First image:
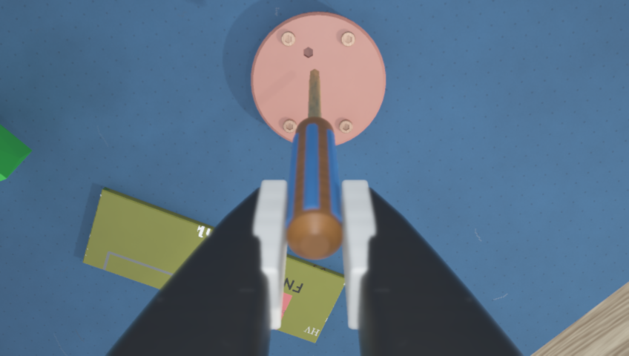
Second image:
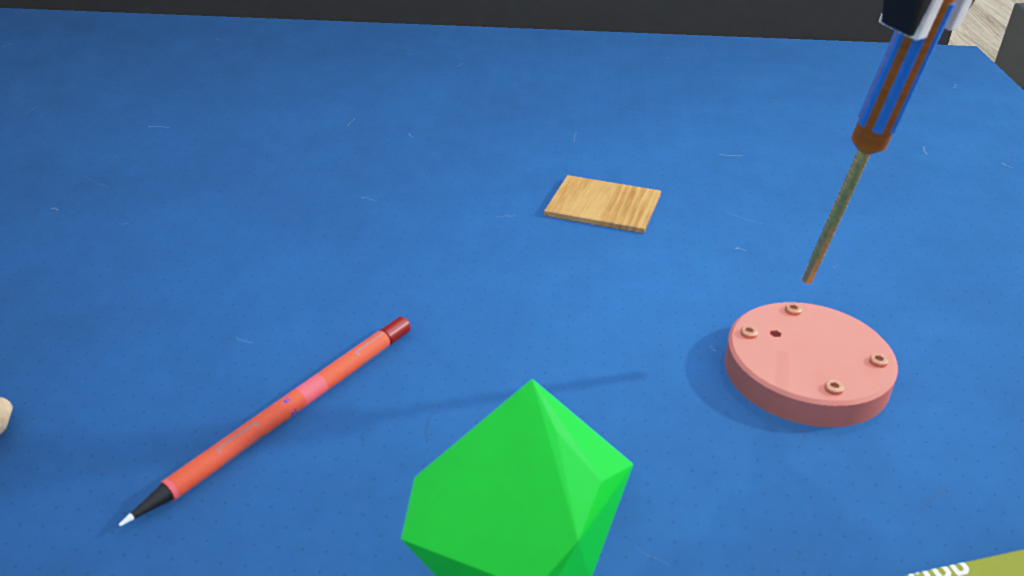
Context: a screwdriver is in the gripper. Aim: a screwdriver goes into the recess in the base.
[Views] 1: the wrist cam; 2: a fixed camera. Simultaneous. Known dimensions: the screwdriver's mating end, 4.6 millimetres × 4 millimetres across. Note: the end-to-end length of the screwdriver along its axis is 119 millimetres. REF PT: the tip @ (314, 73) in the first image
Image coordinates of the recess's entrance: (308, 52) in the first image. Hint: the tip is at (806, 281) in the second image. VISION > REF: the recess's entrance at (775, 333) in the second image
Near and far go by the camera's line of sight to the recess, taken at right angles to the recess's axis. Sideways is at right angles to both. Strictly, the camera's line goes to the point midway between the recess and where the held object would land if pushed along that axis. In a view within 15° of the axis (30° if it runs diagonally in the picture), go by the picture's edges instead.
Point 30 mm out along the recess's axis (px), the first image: (305, 60)
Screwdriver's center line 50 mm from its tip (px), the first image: (314, 118)
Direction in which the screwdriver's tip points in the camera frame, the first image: [0.00, -0.49, 0.87]
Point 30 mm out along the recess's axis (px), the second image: (789, 273)
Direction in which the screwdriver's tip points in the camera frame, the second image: [-0.11, 0.75, 0.65]
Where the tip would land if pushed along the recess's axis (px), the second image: (792, 337)
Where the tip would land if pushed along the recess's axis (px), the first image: (315, 64)
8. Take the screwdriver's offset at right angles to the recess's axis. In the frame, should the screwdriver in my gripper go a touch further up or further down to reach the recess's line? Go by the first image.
up
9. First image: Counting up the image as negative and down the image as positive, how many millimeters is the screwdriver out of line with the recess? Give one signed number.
+5.8 mm
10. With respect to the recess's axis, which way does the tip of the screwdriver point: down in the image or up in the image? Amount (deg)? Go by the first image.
Up, 9°
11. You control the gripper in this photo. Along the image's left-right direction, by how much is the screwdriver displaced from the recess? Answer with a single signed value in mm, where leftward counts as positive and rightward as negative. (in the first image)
-3.6 mm
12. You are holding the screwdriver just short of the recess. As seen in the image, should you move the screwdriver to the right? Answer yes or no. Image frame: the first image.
No
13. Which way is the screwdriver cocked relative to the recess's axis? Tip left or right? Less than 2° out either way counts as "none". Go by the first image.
none
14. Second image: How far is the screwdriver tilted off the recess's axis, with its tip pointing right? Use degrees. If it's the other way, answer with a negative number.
-8
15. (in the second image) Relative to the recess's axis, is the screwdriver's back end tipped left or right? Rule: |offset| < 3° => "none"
Right
